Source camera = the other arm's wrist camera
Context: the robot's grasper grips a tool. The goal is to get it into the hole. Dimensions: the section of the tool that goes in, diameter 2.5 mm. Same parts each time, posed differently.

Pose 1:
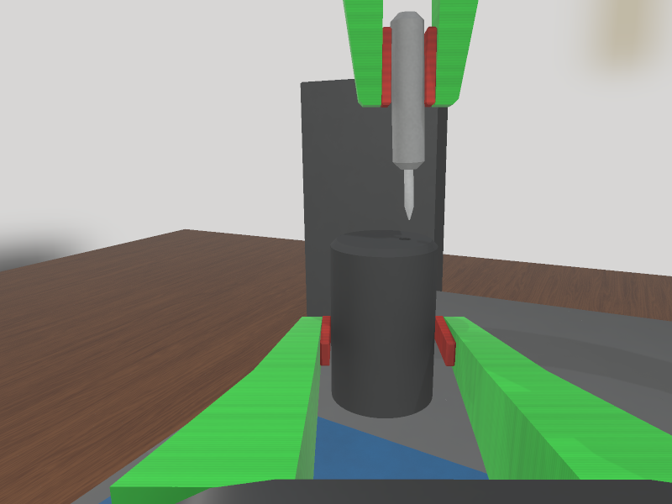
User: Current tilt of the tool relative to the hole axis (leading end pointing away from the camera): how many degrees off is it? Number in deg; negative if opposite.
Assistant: +2
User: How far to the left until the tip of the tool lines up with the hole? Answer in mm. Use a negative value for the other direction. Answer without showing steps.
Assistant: +1.0
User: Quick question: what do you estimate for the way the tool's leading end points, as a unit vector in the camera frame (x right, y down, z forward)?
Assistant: [0.04, 0.97, 0.25]

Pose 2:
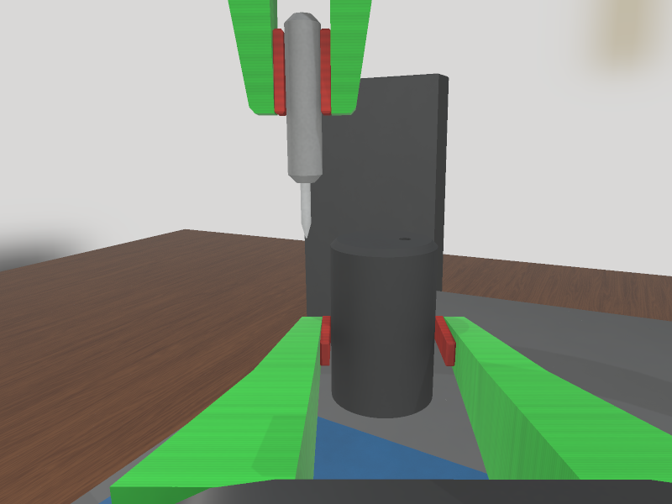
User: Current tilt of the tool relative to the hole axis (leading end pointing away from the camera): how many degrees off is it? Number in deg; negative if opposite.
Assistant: 0
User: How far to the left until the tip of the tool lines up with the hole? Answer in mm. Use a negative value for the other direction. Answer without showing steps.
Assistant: -26.5
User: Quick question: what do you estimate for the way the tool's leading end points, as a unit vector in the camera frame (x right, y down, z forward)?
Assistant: [0.00, 0.98, 0.22]

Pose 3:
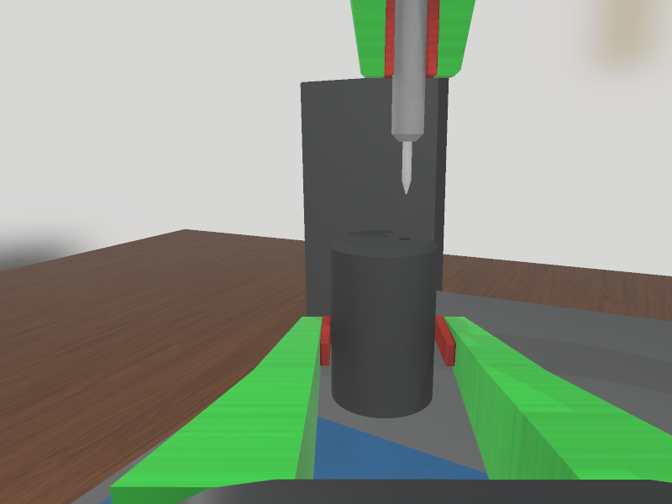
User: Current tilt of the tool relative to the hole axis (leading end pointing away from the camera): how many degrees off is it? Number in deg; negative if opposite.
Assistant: 0
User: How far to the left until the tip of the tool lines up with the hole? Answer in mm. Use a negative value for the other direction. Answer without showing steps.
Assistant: 0.0
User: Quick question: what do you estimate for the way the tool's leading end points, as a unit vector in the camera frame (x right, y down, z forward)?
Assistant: [0.00, 0.98, 0.22]

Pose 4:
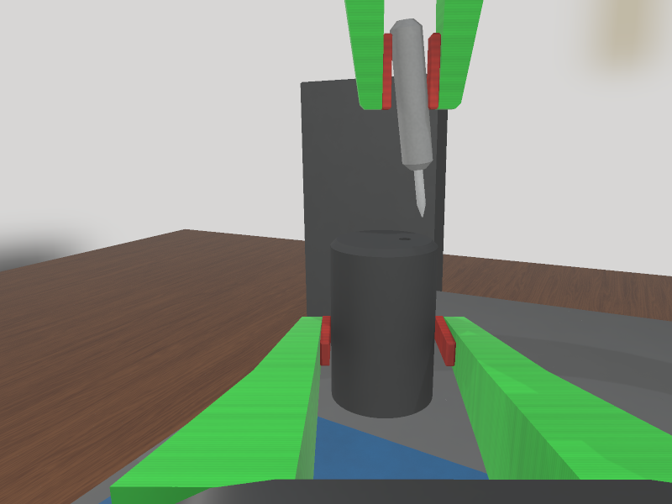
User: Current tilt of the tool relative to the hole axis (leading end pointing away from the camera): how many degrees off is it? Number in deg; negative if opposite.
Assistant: +6
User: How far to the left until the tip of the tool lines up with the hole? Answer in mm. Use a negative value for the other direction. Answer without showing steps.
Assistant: +4.7
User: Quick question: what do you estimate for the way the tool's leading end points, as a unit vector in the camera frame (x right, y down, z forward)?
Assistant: [0.13, 0.94, 0.30]

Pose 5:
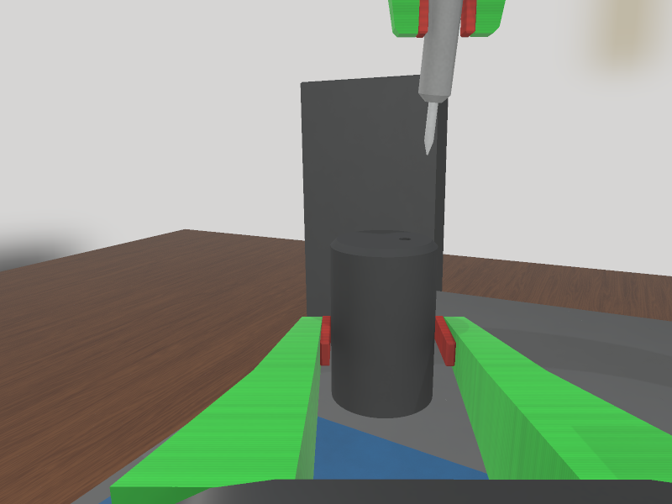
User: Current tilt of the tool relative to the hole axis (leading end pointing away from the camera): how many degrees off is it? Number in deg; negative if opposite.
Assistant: +8
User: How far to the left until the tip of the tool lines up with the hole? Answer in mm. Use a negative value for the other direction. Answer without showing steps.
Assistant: +5.4
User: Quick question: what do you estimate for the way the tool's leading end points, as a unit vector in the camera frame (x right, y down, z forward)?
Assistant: [-0.06, 0.93, 0.35]

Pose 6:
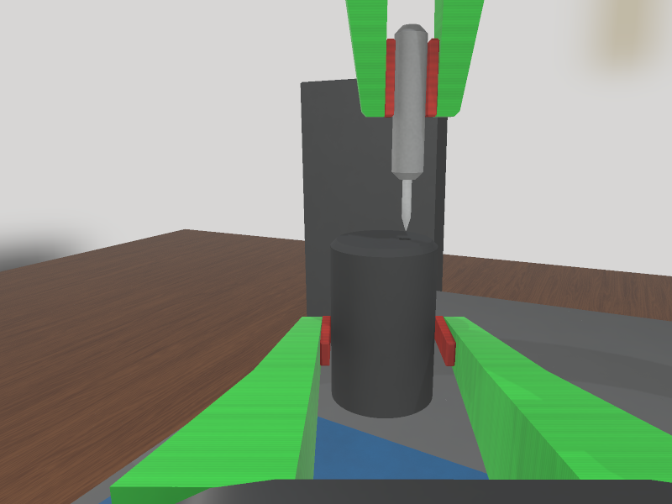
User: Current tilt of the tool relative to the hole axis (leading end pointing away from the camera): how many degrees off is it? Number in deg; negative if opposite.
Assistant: 0
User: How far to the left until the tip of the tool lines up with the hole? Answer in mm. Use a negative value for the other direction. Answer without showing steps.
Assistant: +0.1
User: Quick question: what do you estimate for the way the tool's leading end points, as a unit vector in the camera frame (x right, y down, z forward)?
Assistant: [0.00, 0.98, 0.22]

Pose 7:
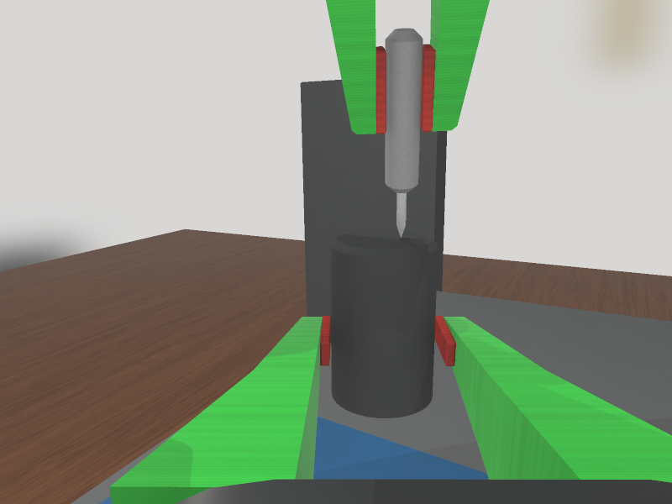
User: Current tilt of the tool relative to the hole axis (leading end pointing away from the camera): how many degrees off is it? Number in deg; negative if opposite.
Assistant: +18
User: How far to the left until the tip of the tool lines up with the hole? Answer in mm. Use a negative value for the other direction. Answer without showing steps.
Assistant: -1.2
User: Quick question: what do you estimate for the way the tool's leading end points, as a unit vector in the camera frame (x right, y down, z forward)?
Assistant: [0.05, 0.86, 0.50]

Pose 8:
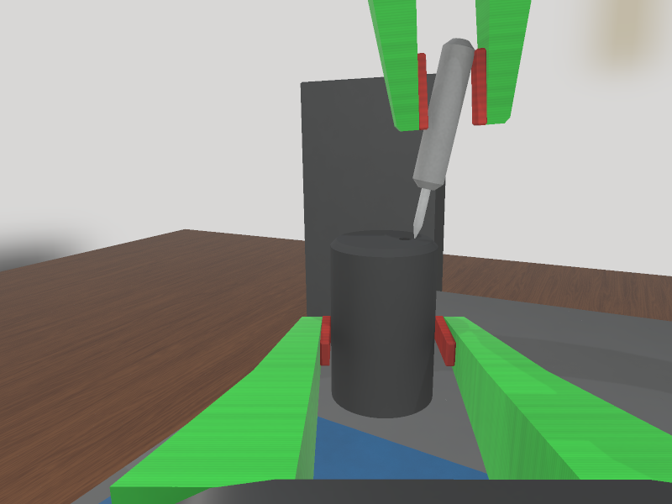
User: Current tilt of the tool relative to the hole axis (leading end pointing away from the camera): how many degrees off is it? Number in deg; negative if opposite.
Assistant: -3
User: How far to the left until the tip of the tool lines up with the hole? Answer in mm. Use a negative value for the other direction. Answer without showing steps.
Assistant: +2.7
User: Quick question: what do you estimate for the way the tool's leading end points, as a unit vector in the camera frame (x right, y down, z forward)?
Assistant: [-0.20, 0.96, 0.20]
